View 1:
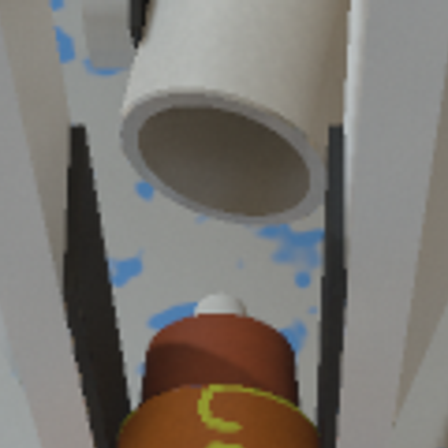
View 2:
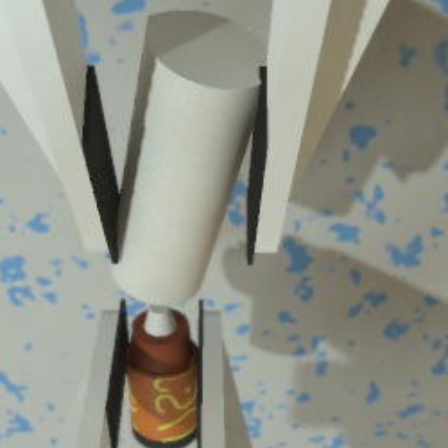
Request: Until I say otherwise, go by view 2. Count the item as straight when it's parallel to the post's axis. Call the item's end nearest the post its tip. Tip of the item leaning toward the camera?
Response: No
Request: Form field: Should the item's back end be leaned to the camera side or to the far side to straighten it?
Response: The back end should be leaned 11° to the far side.
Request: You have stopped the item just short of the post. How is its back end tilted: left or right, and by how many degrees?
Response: Right, 12°
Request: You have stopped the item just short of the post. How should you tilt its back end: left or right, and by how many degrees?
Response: Left, 12°
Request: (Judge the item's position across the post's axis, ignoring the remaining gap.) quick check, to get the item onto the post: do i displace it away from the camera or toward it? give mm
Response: away from the camera, 3.5 mm
